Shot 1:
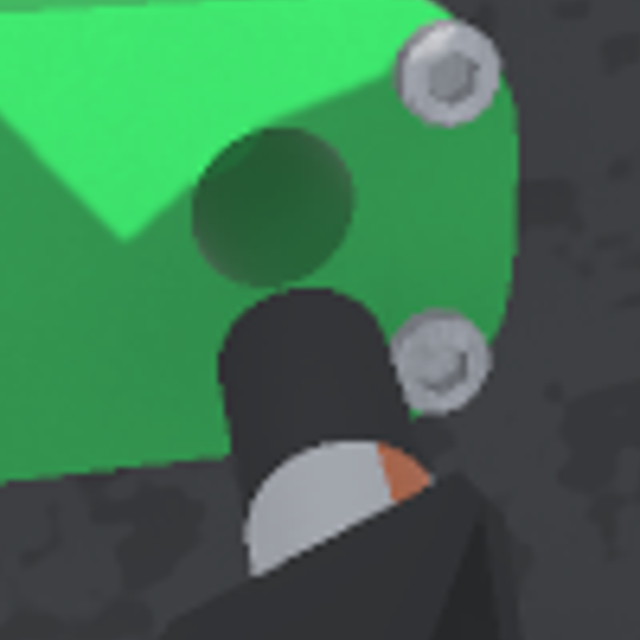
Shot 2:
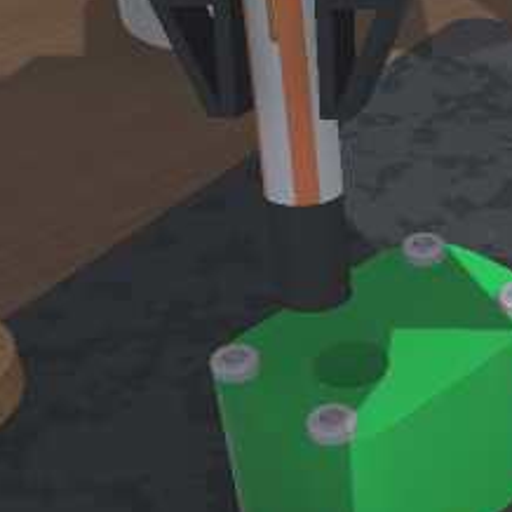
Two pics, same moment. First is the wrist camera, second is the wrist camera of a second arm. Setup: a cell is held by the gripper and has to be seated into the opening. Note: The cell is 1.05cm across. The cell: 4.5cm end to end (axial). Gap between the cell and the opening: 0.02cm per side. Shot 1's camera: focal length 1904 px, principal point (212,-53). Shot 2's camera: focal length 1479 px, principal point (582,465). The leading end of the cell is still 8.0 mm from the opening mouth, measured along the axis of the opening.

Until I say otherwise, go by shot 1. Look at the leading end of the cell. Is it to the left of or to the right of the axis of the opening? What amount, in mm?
0 mm
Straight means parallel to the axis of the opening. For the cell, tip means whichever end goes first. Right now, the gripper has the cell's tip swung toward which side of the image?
Right
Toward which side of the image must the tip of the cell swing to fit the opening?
Left
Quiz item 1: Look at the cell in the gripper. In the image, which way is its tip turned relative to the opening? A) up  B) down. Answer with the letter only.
A
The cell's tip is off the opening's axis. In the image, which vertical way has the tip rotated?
Up
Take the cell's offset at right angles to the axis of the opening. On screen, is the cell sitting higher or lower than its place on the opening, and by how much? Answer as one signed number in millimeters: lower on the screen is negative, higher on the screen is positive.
-7 mm
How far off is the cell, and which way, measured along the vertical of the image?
7 mm toward the bottom
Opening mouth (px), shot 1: (273,208)
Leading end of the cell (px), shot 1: (302,358)
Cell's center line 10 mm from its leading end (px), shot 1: (327,457)
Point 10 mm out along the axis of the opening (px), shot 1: (320,267)
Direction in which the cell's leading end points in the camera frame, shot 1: [-0.10, -0.36, 0.93]
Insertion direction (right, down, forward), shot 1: [-0.25, -0.22, 0.94]
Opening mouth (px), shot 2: (350,364)
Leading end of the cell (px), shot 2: (314,298)
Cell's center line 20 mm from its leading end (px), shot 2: (300,161)
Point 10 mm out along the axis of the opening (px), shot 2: (344,307)
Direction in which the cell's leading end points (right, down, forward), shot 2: [0.00, 0.86, 0.51]
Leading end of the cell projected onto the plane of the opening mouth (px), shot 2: (320,343)
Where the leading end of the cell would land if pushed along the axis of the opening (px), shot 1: (266,305)
